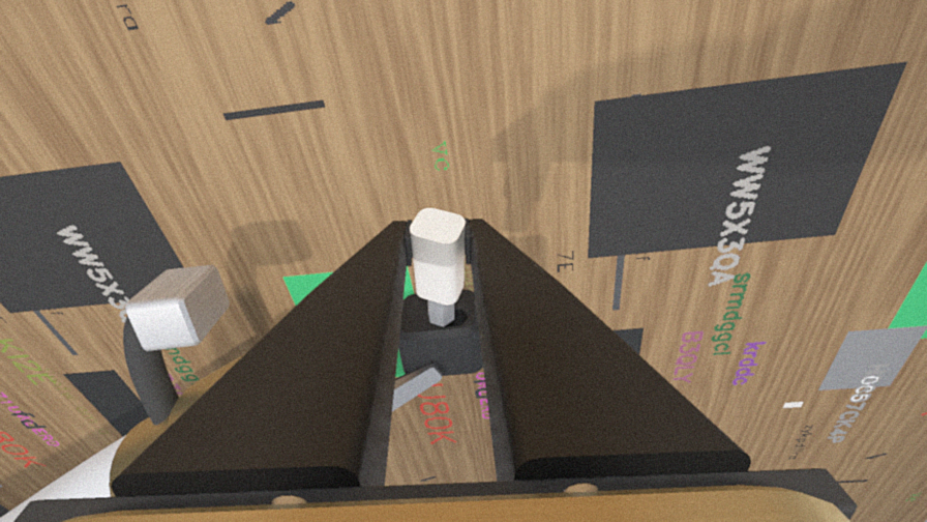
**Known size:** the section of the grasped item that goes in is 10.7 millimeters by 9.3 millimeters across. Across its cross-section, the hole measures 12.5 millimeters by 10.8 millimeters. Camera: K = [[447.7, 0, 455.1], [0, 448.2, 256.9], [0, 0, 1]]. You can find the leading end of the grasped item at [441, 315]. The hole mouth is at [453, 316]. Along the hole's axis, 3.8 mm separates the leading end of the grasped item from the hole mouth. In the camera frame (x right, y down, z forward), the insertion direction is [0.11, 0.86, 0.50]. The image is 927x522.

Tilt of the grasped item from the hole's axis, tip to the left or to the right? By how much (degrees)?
Left, 4°

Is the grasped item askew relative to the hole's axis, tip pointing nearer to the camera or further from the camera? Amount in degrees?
Further, 18°

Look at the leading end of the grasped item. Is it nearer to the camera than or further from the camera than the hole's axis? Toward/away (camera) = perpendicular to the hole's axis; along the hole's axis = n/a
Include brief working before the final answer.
Tip at [441, 315], hole at [453, 316]
Gap along the axis ≈ 3.8 mm
Pushed straight in, it lands at [442, 323]
Its miss has a component of 4.9 px nearer to the camera
Scale that way ≈ 1.57 px/mm
Offset = 4.9 / 1.57 = 3.1 mm
So: Nearer

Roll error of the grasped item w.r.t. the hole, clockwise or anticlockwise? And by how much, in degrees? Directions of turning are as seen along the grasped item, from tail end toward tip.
Clockwise, 21°
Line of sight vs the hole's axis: 52°
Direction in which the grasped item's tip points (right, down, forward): [0.00, 0.67, 0.74]
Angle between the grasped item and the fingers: 70°
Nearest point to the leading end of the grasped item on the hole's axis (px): [452, 309]
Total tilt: 19°
